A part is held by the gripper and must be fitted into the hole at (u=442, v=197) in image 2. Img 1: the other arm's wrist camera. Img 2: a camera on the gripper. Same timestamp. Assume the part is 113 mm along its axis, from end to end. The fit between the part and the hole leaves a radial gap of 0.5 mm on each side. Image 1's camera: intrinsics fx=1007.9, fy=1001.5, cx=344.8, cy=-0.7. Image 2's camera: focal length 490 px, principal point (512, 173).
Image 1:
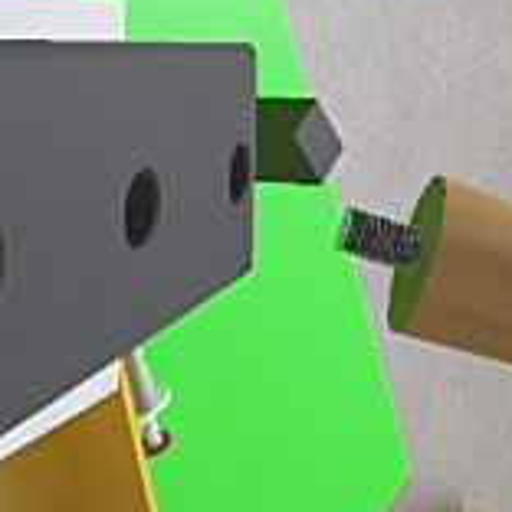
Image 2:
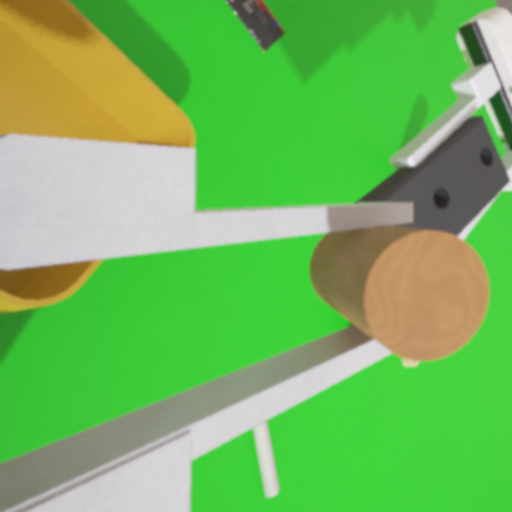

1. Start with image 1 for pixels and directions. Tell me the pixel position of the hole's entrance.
(143, 210)
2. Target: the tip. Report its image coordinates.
(341, 227)
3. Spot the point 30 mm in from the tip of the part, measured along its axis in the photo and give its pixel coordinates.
(481, 273)
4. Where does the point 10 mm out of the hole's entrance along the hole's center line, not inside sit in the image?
(209, 214)
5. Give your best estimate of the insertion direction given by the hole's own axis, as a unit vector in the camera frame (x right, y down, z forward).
[-0.97, -0.01, 0.24]
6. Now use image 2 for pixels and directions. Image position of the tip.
(352, 264)
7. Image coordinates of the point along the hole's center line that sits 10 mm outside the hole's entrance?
(456, 197)
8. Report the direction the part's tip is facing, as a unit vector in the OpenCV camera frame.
[-0.42, 0.12, 0.90]
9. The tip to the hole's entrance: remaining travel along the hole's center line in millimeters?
14 mm
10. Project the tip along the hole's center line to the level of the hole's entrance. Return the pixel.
(333, 261)
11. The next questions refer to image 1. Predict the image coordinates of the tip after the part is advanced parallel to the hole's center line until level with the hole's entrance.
(277, 223)
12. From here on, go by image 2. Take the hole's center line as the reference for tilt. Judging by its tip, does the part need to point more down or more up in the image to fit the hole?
up
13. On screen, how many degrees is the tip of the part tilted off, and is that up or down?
2°, down
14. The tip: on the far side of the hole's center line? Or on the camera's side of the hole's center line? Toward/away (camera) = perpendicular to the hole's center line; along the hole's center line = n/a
camera's side
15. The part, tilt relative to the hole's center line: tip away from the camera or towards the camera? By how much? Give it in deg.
away, 26°
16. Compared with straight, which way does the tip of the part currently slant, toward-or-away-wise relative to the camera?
Away from the camera
